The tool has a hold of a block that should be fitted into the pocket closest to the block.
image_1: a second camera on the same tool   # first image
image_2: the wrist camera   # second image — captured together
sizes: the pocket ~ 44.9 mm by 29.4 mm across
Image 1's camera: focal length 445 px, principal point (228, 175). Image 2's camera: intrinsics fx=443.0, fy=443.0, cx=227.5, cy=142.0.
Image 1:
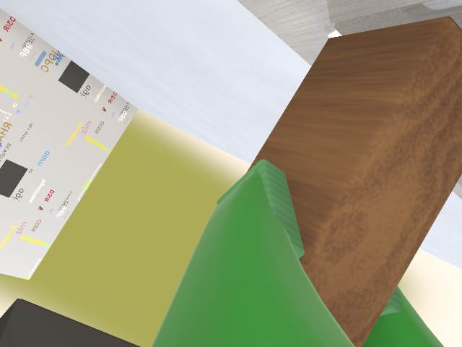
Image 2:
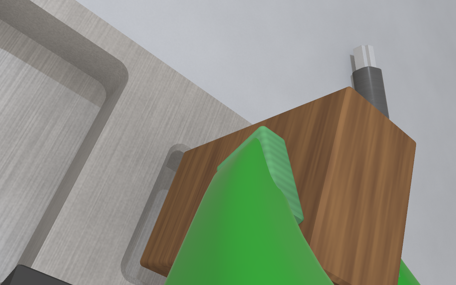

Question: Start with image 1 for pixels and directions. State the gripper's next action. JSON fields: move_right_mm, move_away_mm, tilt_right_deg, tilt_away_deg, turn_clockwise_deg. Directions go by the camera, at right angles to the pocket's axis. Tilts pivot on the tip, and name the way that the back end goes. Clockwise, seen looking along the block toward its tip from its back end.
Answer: {"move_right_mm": 1.6, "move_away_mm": -0.7, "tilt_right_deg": 0, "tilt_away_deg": 0, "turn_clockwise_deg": 0}
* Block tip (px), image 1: (410, 58)
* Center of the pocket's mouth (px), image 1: (419, 56)
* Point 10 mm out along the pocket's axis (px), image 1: (398, 90)
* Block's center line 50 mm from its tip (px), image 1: (307, 230)
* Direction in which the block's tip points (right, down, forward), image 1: [0.52, -0.85, 0.06]
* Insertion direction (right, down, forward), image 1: [0.52, -0.85, 0.06]
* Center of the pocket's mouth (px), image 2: (188, 223)
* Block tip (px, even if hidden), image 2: (193, 220)
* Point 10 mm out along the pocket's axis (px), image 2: (204, 221)
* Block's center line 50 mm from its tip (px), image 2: (296, 204)
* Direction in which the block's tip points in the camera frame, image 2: [-0.57, 0.22, 0.79]
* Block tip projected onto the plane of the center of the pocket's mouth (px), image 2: (191, 220)
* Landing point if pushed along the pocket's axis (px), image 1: (412, 55)
